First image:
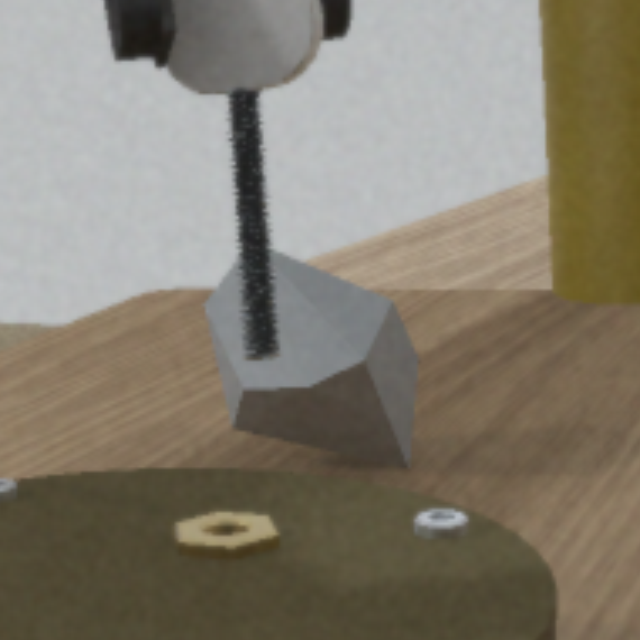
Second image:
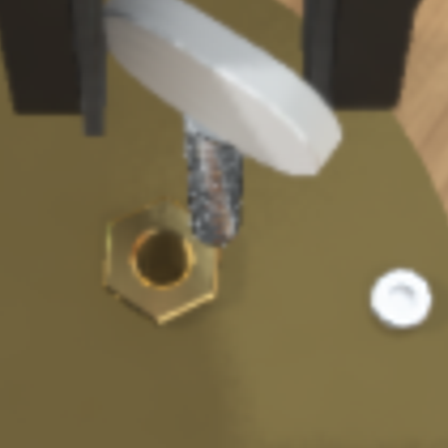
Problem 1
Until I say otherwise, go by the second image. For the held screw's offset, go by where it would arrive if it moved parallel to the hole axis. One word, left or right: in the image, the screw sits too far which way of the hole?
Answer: right
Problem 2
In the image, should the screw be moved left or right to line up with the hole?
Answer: Left
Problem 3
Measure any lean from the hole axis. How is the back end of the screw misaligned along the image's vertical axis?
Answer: Tilted up
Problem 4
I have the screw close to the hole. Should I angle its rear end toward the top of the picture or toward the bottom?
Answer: Bottom
